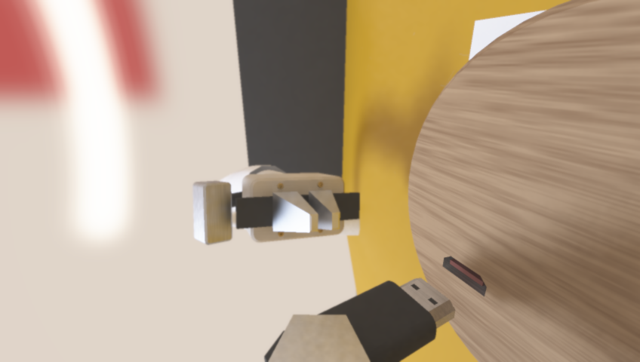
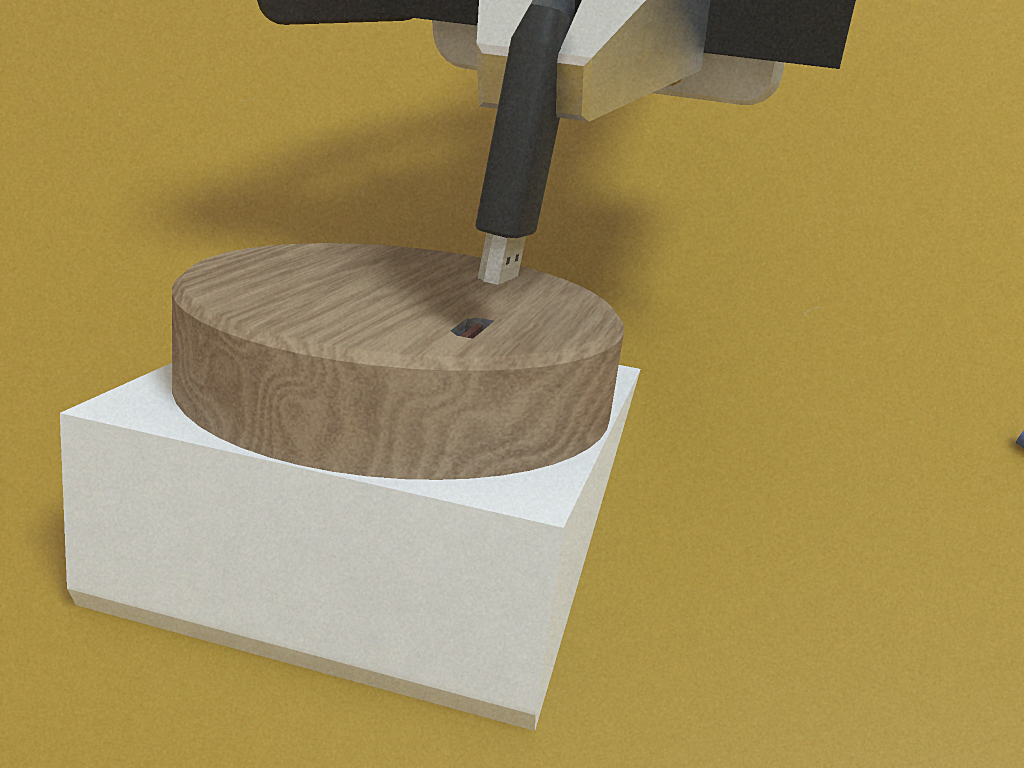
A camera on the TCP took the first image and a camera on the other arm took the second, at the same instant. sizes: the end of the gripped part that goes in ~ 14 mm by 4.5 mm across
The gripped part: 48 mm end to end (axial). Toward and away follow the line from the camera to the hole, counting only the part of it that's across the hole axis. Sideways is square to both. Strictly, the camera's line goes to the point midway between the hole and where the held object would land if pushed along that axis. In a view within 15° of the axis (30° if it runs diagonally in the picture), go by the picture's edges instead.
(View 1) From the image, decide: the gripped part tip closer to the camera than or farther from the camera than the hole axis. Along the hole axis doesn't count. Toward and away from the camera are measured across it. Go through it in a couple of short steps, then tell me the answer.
View 1: tip at [434, 294], hole at [463, 273]
View 2: tip at [496, 278], hole at [471, 326]
Let g be the gap along the axis, d the offset away from view 1's camera, and s the offset downward in view 1
s ≈ 2.4 mm
In view 1 it looks 9.5 mm out along the axis: 0.74 g + 0.68 d - 0.01 s = 9.5
In view 2 it looks 9.4 mm out along the axis: 0.96 g - 0.22 d + 0.15 s = 9.4
Solving: g = 10.1 mm, d = 3.0 mm
Final answer: Farther
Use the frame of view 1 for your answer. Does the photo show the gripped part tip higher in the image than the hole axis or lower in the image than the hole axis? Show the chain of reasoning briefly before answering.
Tip at [434, 294], hole at [463, 273]
Gap along the axis ≈ 10.1 mm
Pushed straight in, it lands at [460, 283]
Its miss has a component of 9.3 px down in the image
Scale that way ≈ 3.86 px/mm
Offset = 9.3 / 3.86 = 2.4 mm
Final answer: Lower
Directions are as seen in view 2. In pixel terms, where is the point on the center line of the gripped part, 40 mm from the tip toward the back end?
[541, 56]
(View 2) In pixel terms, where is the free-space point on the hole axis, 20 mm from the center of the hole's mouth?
[482, 222]
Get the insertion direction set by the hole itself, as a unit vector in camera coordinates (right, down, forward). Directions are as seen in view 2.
[-0.12, 0.94, 0.32]
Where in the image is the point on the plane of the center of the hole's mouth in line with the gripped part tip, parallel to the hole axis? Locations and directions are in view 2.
[490, 330]
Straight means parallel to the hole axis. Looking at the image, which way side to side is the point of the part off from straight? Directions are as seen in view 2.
Left
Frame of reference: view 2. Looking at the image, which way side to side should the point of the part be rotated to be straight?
Right
